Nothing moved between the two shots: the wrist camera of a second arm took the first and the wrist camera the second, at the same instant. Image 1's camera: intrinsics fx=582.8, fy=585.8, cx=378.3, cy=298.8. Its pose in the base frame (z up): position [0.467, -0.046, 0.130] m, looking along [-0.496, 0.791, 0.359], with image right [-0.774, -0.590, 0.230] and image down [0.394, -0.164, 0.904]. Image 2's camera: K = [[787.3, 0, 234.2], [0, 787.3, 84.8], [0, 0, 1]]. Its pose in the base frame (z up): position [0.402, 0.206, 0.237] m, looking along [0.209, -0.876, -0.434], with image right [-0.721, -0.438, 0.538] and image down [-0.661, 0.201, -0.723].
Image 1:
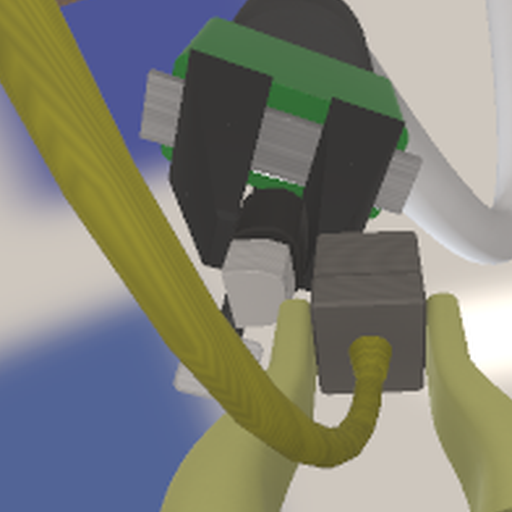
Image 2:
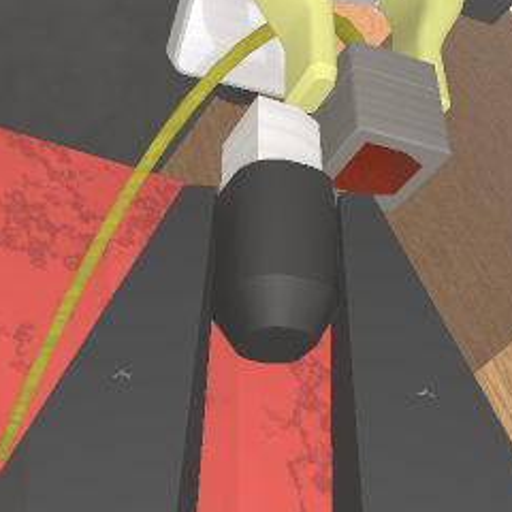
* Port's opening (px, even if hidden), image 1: x=368, y=277
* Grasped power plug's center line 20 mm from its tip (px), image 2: x=274, y=222
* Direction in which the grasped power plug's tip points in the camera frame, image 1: [0.02, 0.60, -0.80]
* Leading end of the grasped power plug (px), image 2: x=272, y=129
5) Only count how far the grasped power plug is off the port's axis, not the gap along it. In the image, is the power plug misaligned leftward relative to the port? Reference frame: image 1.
Yes
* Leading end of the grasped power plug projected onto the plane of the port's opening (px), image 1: x=256, y=304
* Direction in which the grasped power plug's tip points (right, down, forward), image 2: [0.02, -0.74, 0.67]
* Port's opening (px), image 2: x=377, y=173
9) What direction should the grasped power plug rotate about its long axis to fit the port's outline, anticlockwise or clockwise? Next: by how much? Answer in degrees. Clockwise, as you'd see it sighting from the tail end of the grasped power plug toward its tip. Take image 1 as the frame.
2° anticlockwise
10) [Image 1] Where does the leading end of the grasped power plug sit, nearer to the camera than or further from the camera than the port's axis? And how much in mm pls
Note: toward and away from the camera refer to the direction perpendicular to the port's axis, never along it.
11.1 mm further
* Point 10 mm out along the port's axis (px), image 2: x=382, y=216
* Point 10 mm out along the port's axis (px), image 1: x=368, y=252
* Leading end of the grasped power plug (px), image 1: x=257, y=300
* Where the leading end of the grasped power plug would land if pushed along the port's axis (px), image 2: x=272, y=122
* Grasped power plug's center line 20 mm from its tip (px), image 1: x=268, y=253
